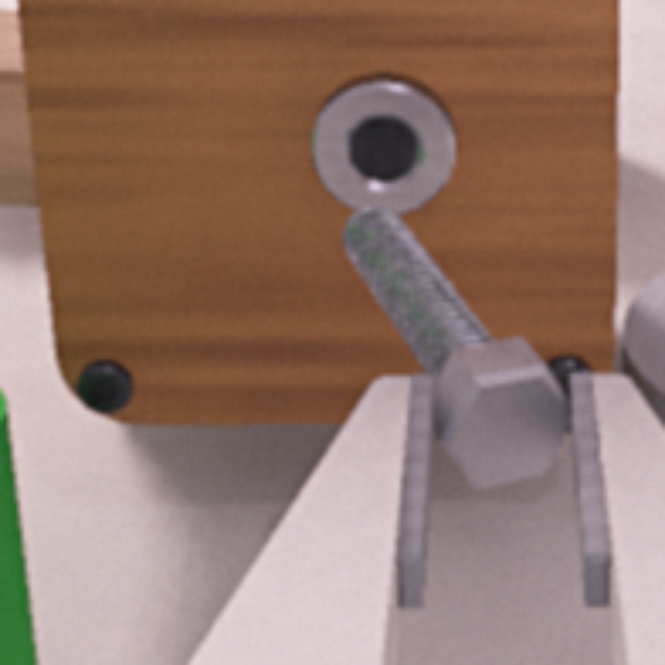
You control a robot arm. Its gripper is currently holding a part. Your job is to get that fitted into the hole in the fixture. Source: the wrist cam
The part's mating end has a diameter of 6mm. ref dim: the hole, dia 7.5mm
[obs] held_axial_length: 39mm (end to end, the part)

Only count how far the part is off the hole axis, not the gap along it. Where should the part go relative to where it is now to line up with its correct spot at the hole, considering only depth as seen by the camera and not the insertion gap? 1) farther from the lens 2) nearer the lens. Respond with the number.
2
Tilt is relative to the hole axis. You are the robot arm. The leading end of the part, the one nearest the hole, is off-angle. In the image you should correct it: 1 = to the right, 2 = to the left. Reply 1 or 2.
1
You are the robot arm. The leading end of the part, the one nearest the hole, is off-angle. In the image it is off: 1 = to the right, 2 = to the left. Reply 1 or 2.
2
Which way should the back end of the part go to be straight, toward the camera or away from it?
Away from the camera, by 6°.
